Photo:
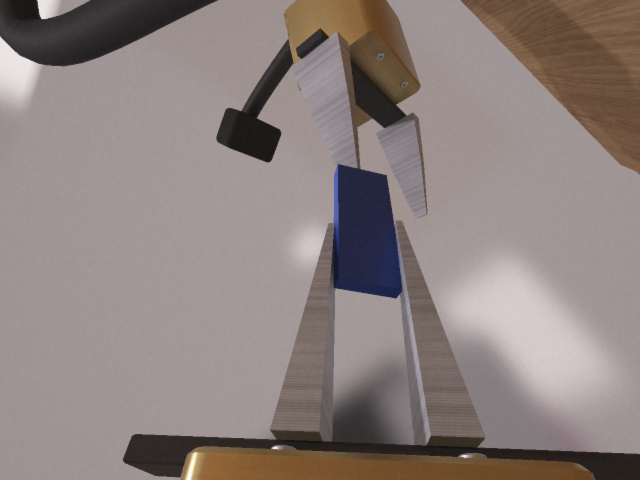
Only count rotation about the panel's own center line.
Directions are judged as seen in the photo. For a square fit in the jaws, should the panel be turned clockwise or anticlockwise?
anticlockwise
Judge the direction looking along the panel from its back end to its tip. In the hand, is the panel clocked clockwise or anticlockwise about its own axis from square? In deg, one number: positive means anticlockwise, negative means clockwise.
-20.6
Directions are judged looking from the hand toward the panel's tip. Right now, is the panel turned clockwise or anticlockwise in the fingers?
clockwise
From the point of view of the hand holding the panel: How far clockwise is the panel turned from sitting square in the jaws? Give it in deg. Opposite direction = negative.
+20.6
